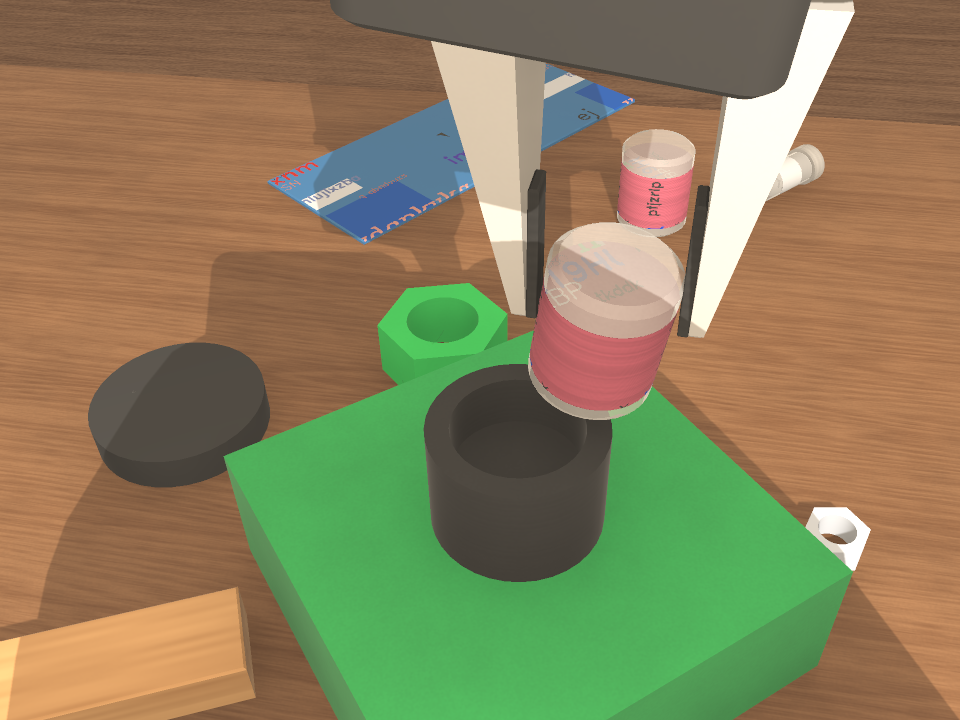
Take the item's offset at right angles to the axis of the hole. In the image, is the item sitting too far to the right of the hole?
Yes

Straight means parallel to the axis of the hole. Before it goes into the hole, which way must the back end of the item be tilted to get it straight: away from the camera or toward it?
The back end must be tilted 7.0° away from the camera.

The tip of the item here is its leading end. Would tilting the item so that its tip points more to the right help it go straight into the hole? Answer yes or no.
yes

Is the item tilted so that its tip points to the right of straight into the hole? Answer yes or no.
no

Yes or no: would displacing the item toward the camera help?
Yes

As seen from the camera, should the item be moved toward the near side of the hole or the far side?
near

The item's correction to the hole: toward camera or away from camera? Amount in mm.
Toward camera, 10.2 mm.
